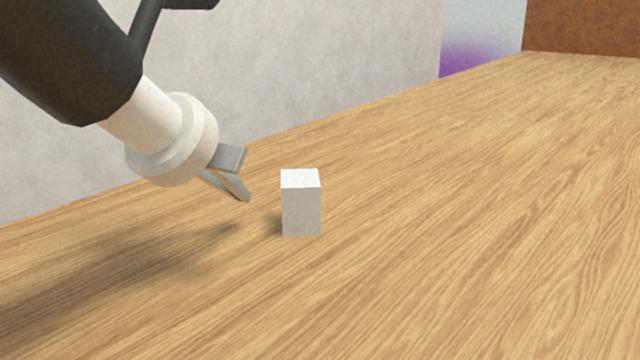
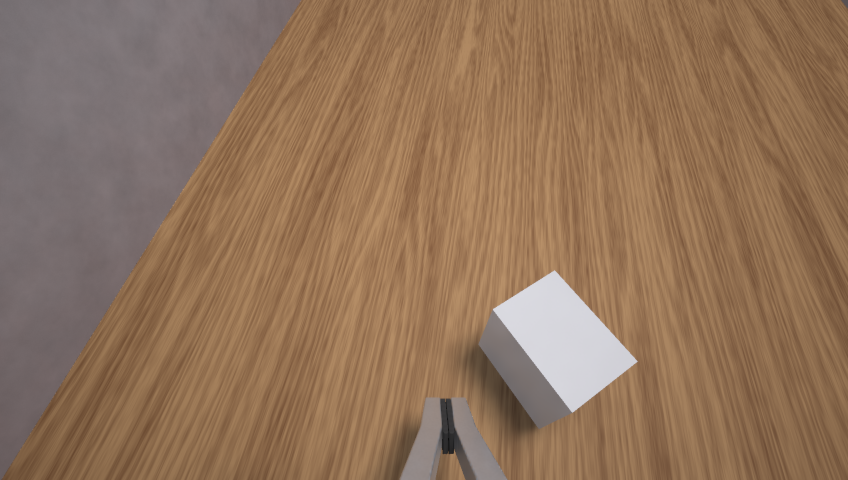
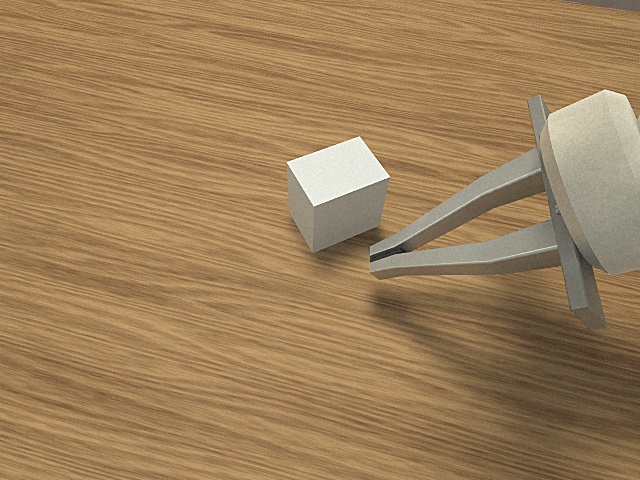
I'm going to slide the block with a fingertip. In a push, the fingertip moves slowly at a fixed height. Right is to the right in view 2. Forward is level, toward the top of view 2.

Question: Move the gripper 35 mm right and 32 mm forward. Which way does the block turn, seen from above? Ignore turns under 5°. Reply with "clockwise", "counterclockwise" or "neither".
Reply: clockwise

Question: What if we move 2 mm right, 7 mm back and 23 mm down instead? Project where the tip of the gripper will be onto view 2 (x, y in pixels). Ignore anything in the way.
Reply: (446, 433)

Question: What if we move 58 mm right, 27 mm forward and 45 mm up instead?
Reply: (623, 298)
